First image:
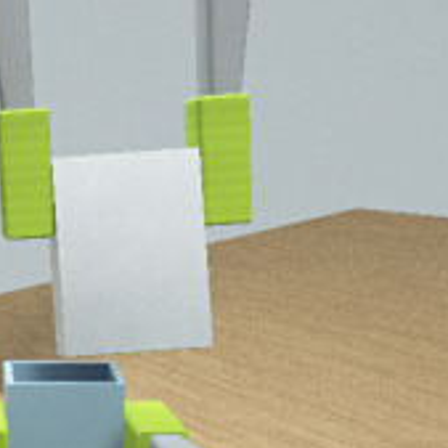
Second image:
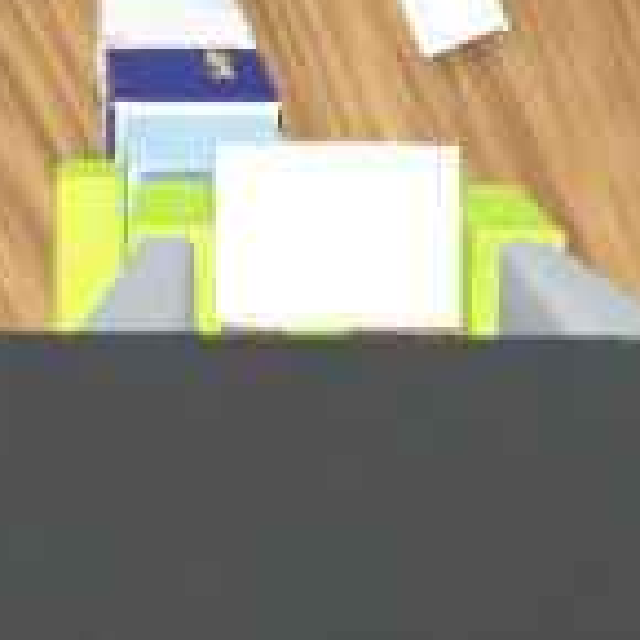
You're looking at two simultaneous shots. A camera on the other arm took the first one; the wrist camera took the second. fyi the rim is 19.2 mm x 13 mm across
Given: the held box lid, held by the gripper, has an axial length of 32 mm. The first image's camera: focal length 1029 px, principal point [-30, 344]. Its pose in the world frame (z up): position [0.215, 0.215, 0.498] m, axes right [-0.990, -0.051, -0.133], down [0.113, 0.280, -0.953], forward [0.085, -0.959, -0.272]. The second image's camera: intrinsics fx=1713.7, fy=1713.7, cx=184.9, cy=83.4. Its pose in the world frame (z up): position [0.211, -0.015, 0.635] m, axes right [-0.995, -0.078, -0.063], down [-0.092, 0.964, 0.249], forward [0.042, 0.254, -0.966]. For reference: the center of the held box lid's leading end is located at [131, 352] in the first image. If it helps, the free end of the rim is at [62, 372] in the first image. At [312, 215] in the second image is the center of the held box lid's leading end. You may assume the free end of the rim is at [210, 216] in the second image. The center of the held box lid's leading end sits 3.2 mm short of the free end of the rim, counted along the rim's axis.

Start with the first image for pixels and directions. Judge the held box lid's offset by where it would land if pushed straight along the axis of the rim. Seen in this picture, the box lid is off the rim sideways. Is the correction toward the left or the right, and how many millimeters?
Toward the left, 11 mm
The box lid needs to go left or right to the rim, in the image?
Left
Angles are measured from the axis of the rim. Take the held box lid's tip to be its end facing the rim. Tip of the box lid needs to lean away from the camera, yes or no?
Yes
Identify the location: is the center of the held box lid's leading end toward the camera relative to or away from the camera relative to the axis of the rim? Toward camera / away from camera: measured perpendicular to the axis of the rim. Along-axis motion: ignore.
away
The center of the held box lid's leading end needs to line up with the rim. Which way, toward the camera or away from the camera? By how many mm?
toward, 3 mm
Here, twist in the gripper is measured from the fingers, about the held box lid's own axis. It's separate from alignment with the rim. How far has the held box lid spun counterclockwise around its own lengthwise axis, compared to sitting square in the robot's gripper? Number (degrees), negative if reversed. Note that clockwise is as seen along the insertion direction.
0.0
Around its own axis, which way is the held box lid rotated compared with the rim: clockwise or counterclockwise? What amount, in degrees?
counterclockwise, 0.4°
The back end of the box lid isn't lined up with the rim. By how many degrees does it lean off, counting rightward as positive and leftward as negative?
-6.1°
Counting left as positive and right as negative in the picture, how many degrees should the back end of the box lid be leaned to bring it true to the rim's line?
-6.1°
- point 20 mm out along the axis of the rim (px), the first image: [65, 255]
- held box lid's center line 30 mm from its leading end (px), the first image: [118, 174]
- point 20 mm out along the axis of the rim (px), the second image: [225, 278]
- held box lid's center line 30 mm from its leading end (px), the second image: [335, 233]
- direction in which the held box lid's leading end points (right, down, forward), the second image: [0.00, 0.02, 1.00]
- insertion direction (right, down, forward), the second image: [-0.07, -0.26, 0.96]
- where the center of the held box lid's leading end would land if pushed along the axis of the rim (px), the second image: [308, 206]
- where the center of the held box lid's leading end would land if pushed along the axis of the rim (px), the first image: [130, 370]
